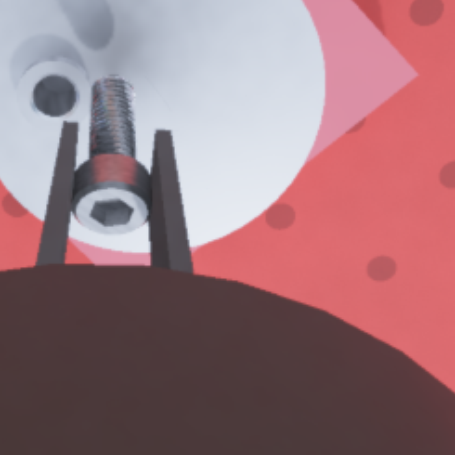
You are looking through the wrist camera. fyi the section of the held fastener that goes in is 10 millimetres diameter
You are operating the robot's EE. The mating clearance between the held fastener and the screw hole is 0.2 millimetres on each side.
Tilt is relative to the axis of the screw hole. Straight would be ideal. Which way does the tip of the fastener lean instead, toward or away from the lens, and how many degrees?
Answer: Toward the lens, 22°
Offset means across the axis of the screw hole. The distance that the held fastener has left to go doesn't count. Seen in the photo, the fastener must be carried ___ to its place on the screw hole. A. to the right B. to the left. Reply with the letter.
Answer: B
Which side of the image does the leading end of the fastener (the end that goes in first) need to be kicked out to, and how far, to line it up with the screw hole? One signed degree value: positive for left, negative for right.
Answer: -4°
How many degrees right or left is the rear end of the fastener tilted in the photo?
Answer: 4° right.
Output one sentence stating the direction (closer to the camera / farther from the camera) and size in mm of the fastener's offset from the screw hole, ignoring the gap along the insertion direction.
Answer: The fastener is 5.5 mm closer to the camera.
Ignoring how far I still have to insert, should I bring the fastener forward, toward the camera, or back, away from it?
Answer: I should bring it back.
